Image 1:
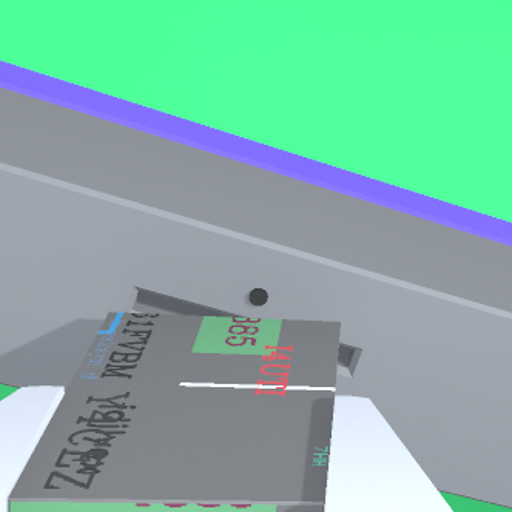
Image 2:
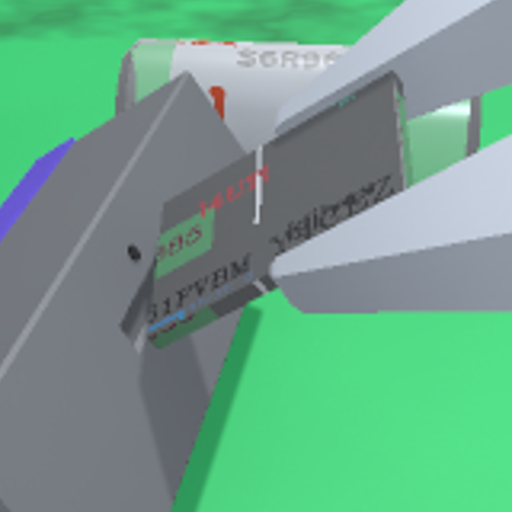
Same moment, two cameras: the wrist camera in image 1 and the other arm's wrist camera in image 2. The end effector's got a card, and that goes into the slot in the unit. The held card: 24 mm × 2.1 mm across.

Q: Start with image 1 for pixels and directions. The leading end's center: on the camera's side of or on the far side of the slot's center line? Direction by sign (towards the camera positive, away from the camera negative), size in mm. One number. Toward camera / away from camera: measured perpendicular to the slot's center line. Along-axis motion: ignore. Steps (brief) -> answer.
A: Image 1: leading end at [227, 324], slot at [245, 333]
Image 2: leading end at [160, 273], slot at [156, 285]
Let g be the gap along the axis, d the offset away from image 1's camera, and s the offset to the right in image 1
s ≈ -2.1 mm
In image 1 it looks -0.5 mm out along the axis: 0.48 g + 0.88 d + 0.02 s = -0.5
In image 2 it looks 1.0 mm out along the axis: 0.9 g + 0.15 d + 0.41 s = 1.0
Solving: g = 2.4 mm, d = -1.8 mm
Answer: 1.8
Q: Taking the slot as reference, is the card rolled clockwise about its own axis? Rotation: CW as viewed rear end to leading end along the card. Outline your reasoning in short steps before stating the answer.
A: Across its leading end, its midline runs from [109, 319] to [340, 329]
Matched to the slot, that would run from [113, 294] to [334, 354]
So it's rolled about 15° counterclockwise
Answer: no
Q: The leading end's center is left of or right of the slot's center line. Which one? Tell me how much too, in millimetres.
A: 2.1 mm left
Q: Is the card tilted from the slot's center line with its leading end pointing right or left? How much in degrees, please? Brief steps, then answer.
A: Leading end at [227, 324]
30 mm back along its center line: [174, 497]
If it were straight, that would be at [174, 497]
The difference has a component of 0.0 px left
At about 12.78 px/mm, that's 0.0 / 12.78 = 0.0 mm
Its rear end leans asin(0.0 / 30) = 0° that way
Answer: 0°
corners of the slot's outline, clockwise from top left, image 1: [137, 293], [355, 352], [348, 371], [130, 313]
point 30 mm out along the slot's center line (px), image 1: [201, 501]
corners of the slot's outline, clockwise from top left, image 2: [172, 231], [184, 247], [137, 345], [124, 328]
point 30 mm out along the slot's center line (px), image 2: [378, 163]
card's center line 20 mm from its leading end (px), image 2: [307, 191]
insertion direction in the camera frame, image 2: [-0.78, 0.42, 0.47]
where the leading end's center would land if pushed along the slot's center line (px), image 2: [143, 282]
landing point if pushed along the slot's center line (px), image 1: [230, 314]
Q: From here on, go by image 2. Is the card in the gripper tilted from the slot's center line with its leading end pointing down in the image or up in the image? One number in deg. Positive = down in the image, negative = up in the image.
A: 0
